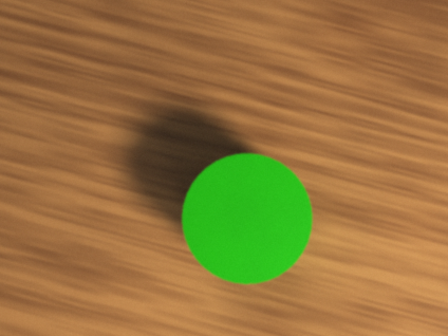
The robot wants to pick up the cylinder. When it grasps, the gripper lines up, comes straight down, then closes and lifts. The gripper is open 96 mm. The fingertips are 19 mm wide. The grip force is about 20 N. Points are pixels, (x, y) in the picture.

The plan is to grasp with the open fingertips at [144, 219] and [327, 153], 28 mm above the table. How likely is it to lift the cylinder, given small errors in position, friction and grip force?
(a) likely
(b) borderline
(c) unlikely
a
